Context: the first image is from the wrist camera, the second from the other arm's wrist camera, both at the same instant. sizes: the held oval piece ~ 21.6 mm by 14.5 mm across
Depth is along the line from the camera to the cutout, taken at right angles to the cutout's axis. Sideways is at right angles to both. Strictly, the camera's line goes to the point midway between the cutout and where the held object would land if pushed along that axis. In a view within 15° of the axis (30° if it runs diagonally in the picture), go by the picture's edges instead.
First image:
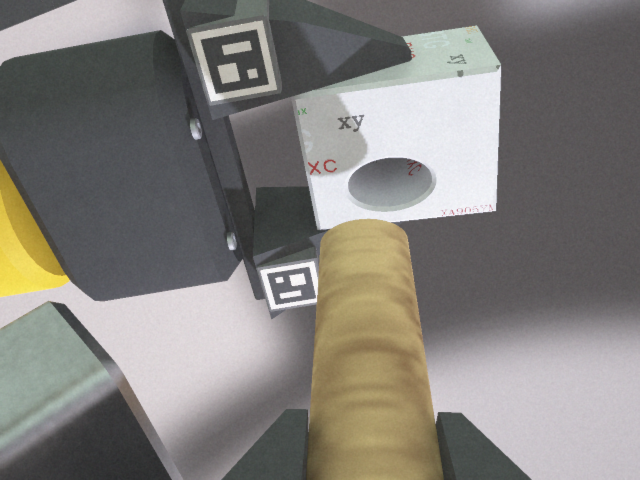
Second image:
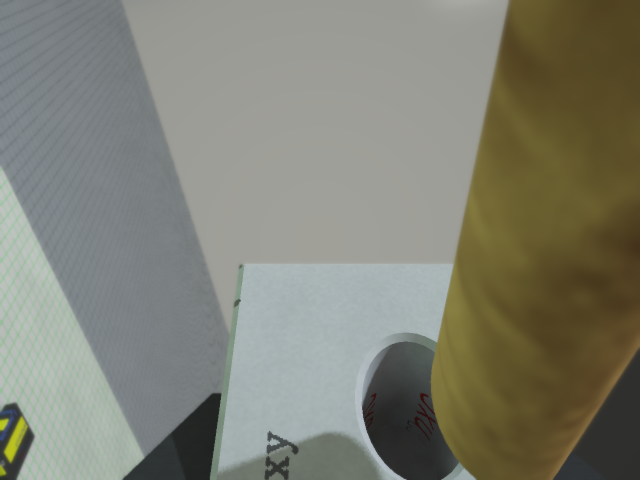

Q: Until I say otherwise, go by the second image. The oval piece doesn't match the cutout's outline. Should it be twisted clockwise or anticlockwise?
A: anticlockwise
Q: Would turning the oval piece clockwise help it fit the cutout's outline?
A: No.
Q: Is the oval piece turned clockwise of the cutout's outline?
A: Yes.
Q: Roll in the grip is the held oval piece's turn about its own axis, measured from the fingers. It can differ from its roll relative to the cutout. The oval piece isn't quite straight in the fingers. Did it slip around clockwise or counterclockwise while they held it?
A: It slipped around counterclockwise, 6 degrees.
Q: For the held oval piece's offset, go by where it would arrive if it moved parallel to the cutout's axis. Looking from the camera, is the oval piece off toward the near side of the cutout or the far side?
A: Near side
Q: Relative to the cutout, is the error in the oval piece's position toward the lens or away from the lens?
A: Toward the lens
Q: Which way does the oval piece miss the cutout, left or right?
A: right
